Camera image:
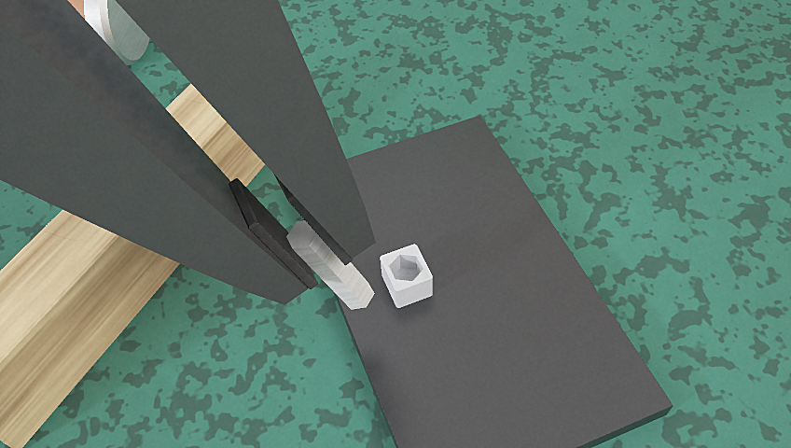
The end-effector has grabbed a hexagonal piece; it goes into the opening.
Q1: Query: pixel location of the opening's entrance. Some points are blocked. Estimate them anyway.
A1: [406, 267]
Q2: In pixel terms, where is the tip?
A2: [359, 295]
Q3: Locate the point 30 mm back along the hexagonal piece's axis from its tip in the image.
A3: [305, 236]
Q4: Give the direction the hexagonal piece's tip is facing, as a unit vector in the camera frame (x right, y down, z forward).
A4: [0.38, 0.53, 0.76]
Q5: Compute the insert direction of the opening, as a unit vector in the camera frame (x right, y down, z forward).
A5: [0.04, 0.59, 0.81]
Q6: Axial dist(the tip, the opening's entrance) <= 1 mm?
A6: no
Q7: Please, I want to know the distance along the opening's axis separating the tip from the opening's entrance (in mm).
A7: 12 mm
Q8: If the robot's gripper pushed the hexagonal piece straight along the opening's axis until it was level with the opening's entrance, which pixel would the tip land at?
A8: [363, 317]
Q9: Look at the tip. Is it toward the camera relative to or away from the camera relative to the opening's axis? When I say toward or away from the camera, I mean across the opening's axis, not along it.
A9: toward
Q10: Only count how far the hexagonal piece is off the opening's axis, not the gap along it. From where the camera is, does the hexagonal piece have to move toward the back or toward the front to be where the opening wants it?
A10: back
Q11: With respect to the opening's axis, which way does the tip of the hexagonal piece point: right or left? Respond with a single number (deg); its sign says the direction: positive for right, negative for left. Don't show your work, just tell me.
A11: 19.7
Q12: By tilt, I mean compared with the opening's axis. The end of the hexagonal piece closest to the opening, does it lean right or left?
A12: It leans right.
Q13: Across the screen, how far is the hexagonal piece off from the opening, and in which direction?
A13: 14 mm to the left
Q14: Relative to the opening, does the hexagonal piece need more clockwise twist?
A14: Yes.
